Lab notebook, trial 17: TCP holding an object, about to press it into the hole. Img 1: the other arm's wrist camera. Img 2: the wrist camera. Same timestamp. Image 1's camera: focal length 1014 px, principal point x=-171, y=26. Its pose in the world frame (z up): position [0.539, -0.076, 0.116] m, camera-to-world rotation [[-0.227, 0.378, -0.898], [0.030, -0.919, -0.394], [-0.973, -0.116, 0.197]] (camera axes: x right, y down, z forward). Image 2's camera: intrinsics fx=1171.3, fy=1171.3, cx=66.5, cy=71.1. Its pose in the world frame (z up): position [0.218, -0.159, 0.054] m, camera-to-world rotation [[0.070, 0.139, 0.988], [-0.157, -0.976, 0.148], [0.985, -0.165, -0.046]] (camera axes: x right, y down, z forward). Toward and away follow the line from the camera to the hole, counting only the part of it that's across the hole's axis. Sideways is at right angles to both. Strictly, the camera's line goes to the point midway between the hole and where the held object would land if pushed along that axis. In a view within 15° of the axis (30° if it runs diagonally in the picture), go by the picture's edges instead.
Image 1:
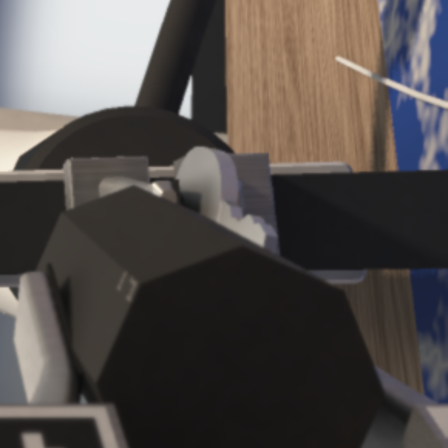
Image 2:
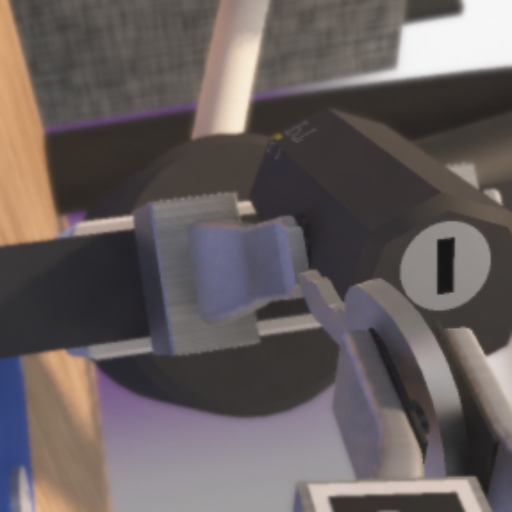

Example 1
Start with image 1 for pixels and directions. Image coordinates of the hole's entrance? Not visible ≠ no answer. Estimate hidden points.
x=130, y=252
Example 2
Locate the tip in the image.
x=270, y=243
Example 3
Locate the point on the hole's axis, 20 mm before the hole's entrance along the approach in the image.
x=102, y=228
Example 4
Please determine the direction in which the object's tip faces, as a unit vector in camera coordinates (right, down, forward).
[0.00, -0.01, -1.00]
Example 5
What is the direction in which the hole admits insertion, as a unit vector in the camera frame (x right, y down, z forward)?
[-0.04, -0.01, -1.00]
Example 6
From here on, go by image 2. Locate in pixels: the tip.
x=305, y=279
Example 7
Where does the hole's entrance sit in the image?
x=445, y=266
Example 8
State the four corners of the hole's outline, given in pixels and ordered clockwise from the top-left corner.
x=437, y=239, x=454, y=237, x=453, y=292, x=436, y=294
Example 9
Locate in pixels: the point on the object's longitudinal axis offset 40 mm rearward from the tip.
x=444, y=425
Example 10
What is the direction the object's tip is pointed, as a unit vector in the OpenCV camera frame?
[-0.19, -0.24, 0.95]
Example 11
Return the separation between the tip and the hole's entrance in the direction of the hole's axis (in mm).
1.6 mm
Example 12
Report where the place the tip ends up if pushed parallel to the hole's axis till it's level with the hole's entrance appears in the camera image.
x=301, y=275
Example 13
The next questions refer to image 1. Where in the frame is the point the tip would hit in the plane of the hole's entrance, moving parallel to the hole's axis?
x=274, y=245
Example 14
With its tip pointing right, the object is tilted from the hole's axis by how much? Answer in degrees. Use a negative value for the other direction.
2
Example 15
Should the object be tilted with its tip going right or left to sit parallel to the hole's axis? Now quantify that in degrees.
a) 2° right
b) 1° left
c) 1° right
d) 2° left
d
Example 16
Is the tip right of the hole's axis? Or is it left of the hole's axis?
Right
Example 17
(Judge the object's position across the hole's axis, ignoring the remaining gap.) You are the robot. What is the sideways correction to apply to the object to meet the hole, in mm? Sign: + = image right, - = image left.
-22.2 mm
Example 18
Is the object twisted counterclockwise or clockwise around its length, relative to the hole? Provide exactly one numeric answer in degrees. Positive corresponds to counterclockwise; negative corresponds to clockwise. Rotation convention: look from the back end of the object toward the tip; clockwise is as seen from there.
10
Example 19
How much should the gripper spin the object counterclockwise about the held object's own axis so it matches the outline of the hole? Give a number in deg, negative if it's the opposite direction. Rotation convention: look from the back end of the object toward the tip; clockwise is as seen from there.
-10
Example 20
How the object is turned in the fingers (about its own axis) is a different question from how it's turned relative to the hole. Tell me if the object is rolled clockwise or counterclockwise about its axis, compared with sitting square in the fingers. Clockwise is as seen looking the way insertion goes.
Counterclockwise
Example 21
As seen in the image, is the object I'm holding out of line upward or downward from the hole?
upward
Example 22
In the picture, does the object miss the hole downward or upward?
It misses upward in the picture.
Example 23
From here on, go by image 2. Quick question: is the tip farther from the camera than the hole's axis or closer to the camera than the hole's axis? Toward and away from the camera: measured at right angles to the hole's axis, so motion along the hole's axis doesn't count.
Closer
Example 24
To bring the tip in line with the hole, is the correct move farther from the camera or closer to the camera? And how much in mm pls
Farther, 15.6 mm
